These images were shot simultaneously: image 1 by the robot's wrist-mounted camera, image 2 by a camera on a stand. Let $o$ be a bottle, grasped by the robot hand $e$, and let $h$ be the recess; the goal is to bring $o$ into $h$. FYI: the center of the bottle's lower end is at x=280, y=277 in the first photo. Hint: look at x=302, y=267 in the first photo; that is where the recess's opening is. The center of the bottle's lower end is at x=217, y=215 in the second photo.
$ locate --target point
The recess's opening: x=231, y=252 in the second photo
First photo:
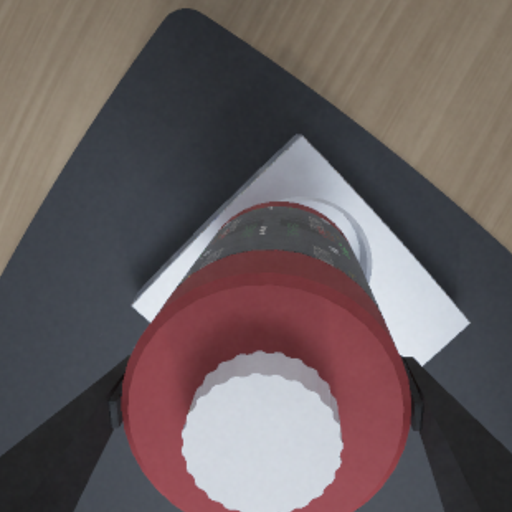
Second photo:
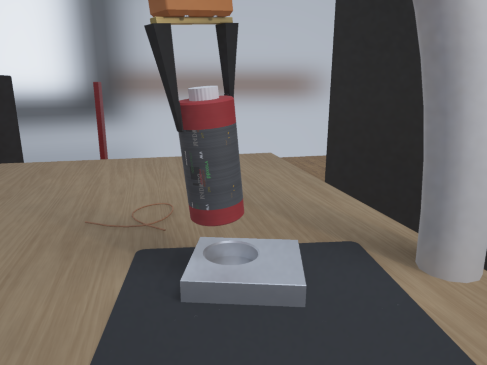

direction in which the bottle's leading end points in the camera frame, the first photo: [0.05, -0.40, 0.92]
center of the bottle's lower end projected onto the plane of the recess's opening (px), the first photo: x=271, y=253
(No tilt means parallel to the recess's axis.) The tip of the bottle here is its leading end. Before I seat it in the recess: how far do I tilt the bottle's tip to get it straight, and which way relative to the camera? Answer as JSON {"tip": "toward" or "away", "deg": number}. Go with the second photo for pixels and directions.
{"tip": "toward", "deg": 3}
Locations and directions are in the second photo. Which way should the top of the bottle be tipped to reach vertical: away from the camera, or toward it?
away
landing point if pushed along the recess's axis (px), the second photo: x=218, y=253
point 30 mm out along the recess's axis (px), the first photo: x=310, y=282
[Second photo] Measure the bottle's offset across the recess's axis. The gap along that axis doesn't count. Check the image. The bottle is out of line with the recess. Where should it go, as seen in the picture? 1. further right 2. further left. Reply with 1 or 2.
1
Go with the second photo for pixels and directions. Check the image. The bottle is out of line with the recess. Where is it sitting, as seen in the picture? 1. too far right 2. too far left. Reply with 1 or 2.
2
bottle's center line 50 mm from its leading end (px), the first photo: x=276, y=312
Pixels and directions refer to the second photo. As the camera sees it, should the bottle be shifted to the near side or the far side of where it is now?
the far side
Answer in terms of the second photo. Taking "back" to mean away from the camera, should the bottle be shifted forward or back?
back
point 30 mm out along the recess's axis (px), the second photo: x=231, y=228
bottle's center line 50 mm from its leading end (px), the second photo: x=212, y=173
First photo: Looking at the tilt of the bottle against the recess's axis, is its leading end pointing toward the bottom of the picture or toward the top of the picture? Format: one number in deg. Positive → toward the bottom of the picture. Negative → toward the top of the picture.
1
